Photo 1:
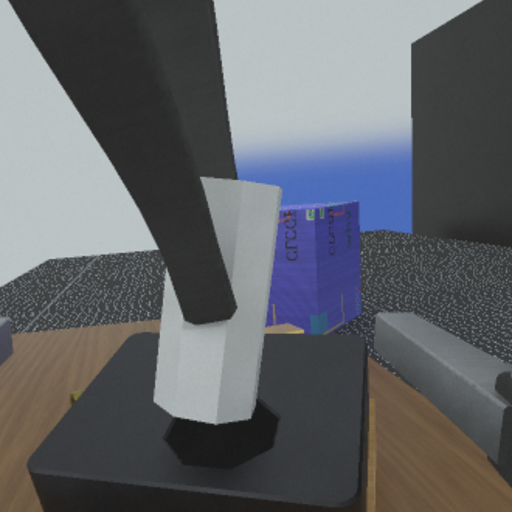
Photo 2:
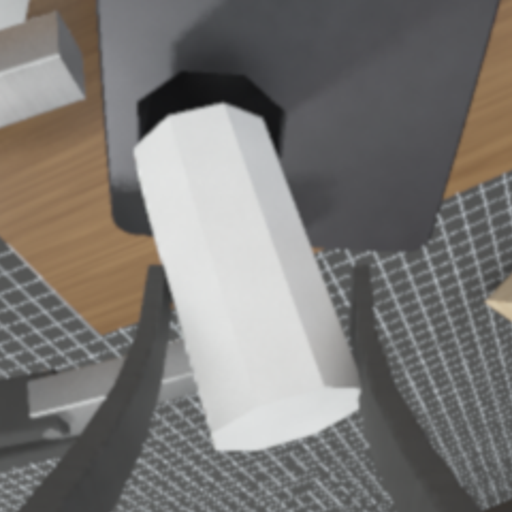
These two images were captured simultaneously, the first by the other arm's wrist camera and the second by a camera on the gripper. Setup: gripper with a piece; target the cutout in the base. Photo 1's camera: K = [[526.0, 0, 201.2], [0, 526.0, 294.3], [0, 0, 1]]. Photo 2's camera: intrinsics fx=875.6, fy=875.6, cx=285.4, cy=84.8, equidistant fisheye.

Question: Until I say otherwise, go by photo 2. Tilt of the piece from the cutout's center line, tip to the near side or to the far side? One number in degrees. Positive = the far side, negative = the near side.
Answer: -8
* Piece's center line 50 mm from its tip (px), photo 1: (226, 214)
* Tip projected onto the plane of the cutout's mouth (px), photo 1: (210, 430)
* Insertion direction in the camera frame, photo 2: [0.01, -0.64, 0.76]
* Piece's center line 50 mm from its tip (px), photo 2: (274, 379)
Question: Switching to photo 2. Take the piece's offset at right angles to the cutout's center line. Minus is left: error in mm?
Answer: -1.8 mm
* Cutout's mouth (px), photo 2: (210, 129)
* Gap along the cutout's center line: 9.0 mm
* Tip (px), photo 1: (205, 403)
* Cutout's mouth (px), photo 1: (222, 427)
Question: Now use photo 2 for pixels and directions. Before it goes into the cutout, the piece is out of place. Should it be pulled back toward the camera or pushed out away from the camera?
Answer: Pushed out
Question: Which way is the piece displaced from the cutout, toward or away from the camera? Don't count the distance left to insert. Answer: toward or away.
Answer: toward
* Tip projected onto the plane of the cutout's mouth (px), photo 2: (203, 119)
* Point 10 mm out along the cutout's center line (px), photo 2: (207, 164)
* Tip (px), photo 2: (199, 149)
